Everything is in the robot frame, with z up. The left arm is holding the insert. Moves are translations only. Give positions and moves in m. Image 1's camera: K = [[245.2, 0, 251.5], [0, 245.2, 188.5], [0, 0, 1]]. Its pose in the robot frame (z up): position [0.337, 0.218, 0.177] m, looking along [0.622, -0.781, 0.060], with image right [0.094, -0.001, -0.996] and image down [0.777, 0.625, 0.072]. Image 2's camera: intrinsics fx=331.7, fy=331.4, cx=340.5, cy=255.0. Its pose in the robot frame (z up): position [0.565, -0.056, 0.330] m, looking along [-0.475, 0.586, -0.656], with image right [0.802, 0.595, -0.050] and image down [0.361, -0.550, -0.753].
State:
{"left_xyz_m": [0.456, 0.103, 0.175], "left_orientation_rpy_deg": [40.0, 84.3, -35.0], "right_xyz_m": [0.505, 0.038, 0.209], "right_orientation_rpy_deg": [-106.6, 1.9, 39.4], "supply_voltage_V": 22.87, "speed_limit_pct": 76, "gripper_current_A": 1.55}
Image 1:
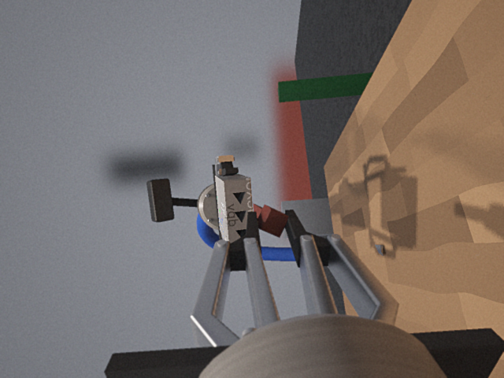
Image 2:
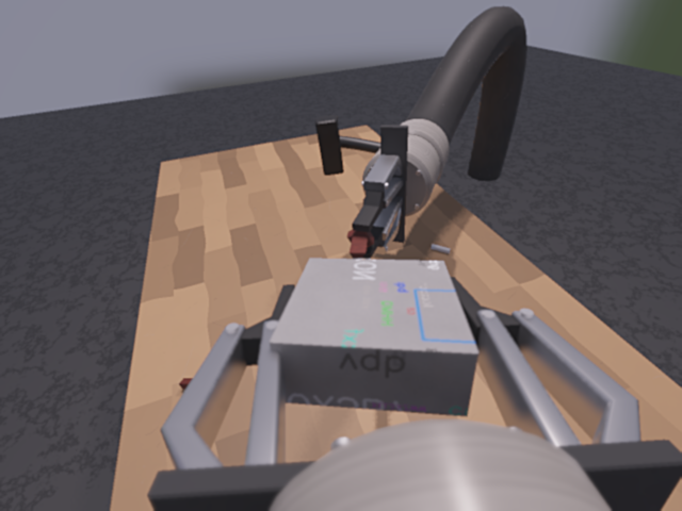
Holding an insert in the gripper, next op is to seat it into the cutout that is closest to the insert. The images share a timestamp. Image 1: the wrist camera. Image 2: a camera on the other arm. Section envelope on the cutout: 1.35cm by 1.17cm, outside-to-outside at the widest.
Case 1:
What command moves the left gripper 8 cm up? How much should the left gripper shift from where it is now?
[0.000, 0.000, 0.080]
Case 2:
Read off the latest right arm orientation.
[-106.6, 1.9, 39.4]
